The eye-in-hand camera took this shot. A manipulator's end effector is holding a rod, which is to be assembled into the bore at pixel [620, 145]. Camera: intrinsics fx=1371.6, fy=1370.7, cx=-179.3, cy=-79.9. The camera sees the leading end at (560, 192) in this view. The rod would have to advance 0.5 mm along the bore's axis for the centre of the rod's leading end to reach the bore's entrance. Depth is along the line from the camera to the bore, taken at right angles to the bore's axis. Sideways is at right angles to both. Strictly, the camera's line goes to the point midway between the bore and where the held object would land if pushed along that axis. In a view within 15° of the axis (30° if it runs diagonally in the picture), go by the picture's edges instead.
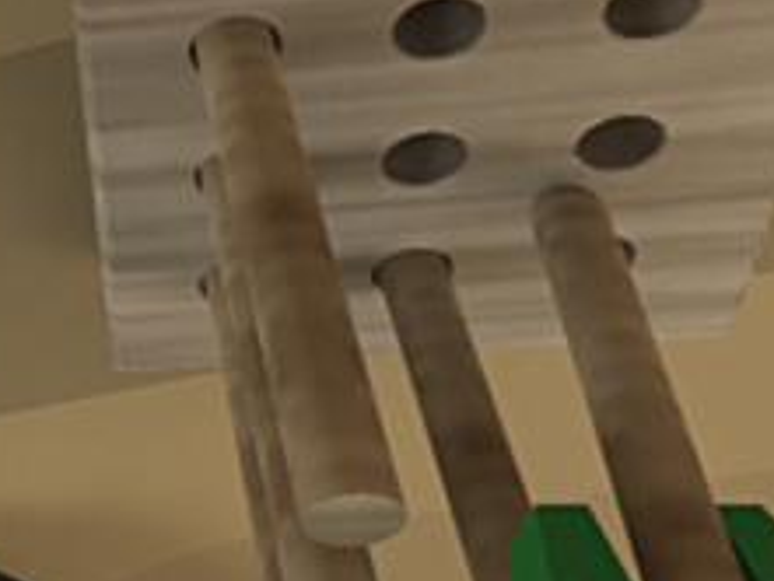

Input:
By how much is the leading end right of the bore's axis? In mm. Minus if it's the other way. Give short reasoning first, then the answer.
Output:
Leading end at (560, 192), bore at (620, 145)
Gap along the axis ≈ 0.5 mm
Pushed straight in, it lands at (558, 187)
Its miss has a component of 75.4 px left
Scale that way ≈ 13.05 px/mm
Offset = 75.4 / 13.05 = 5.8 mm
Answer: -5.8

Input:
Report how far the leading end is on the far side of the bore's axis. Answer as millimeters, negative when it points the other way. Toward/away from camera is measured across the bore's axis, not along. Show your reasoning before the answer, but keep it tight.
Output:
Leading end at (560, 192), bore at (620, 145)
Gap along the axis ≈ 0.5 mm
Pushed straight in, it lands at (558, 187)
Its miss has a component of 21.7 px away from the camera
Scale that way ≈ 7.63 px/mm
Offset = 21.7 / 7.63 = 2.8 mm
Answer: 2.8
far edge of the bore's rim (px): (631, 168)
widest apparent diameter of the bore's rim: 91 px
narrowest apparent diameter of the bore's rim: 52 px
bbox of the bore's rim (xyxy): [576, 116, 665, 172]
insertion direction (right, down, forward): [0.06, -0.63, 0.78]
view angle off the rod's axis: 51°
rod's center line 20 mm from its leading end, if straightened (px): (658, 403)
